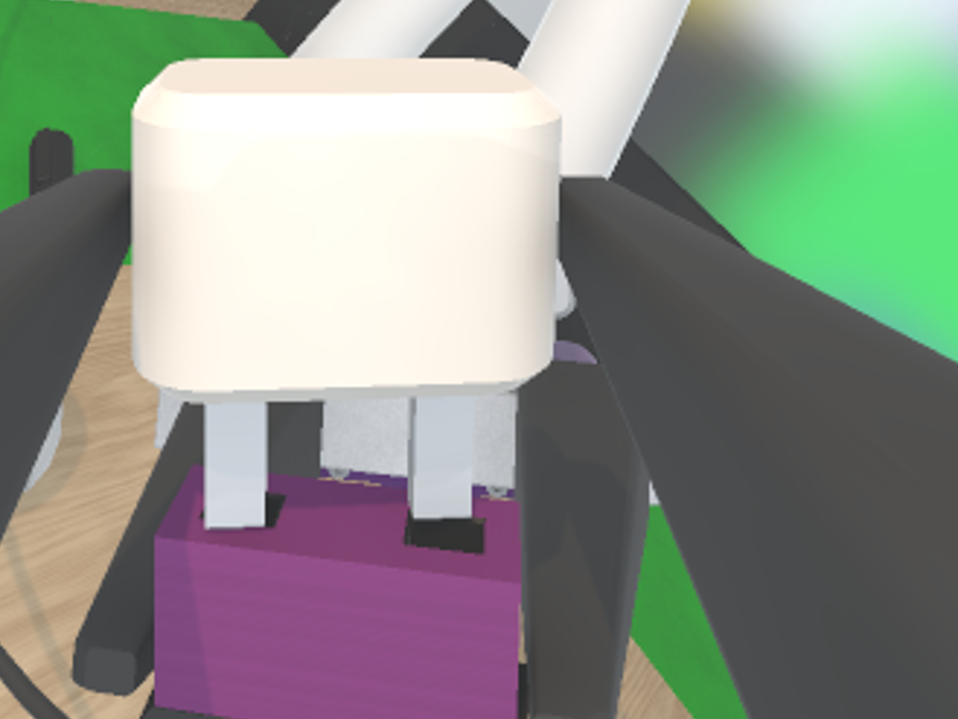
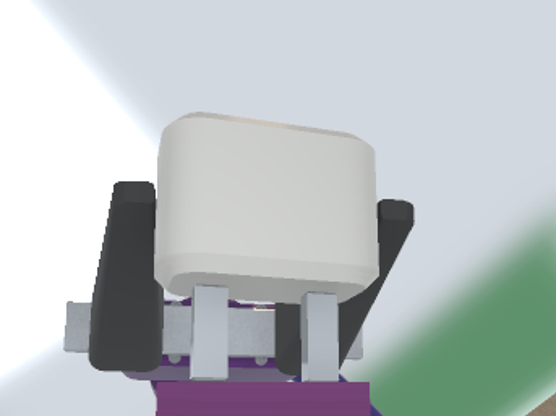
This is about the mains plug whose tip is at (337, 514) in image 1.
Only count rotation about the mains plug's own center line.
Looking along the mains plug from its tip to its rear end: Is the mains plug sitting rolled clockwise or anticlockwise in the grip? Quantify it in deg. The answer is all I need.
Clockwise, 6.0°
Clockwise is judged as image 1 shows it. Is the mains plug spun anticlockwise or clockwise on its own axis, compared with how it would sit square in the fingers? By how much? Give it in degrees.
Anticlockwise, 6.0°
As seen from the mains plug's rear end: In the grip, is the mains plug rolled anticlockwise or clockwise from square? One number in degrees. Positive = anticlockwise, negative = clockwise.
+6.0
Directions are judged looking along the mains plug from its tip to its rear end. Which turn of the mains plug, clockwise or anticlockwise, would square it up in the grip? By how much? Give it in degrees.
Anticlockwise, 6.0°
